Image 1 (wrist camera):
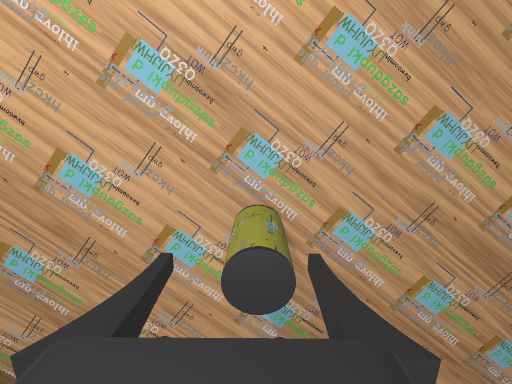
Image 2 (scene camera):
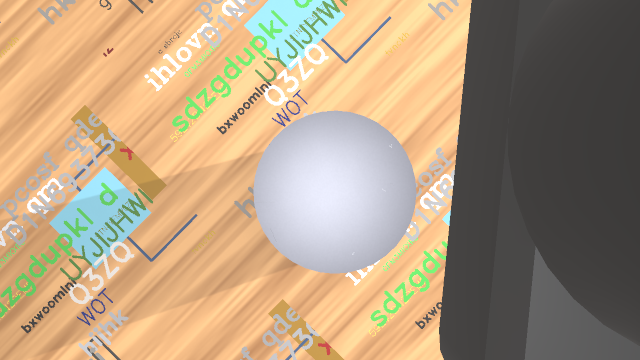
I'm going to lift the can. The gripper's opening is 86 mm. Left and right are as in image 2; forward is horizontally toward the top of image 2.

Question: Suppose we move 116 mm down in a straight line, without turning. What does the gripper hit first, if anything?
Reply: Nothing
